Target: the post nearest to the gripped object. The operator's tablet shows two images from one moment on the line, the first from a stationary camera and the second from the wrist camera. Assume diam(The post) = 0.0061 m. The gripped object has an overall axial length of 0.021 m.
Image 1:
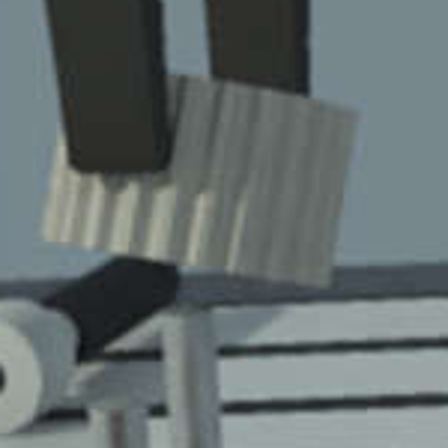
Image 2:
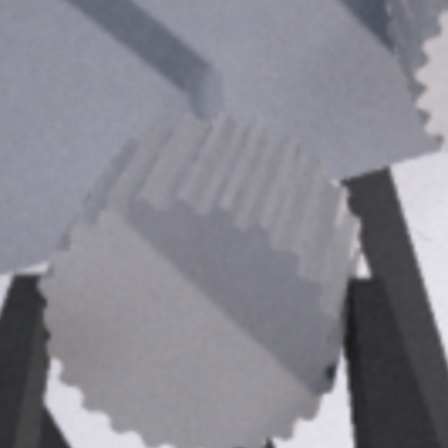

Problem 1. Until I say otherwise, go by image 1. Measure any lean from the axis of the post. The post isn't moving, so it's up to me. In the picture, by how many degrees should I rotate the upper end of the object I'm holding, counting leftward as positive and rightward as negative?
14°

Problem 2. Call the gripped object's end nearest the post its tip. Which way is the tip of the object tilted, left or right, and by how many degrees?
Left, 14 degrees

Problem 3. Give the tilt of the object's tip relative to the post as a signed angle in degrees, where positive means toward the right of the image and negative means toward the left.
-14°

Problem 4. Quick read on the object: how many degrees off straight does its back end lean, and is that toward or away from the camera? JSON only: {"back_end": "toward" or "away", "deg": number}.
{"back_end": "away", "deg": 12}

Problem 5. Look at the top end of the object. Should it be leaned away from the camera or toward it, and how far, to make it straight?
Toward the camera, 12 degrees

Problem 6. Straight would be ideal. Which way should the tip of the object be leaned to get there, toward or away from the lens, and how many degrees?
Away from the lens, 12°
